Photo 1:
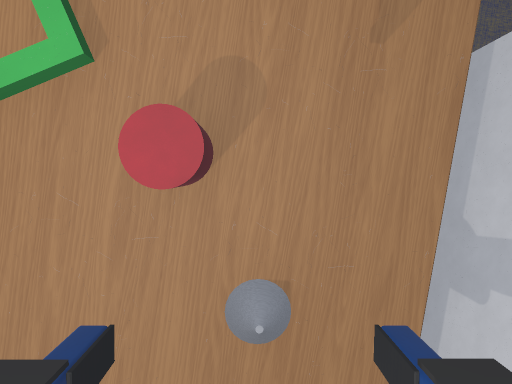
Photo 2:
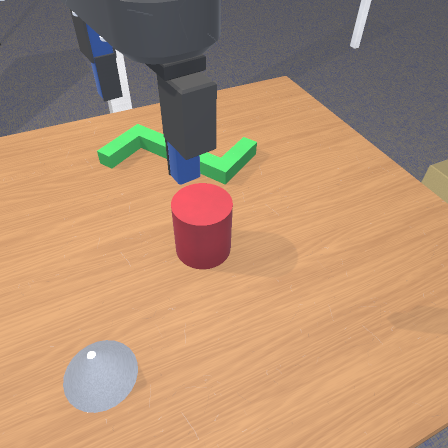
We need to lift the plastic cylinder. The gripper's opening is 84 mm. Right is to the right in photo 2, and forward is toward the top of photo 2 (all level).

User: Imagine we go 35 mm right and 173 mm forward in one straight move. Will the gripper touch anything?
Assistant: No
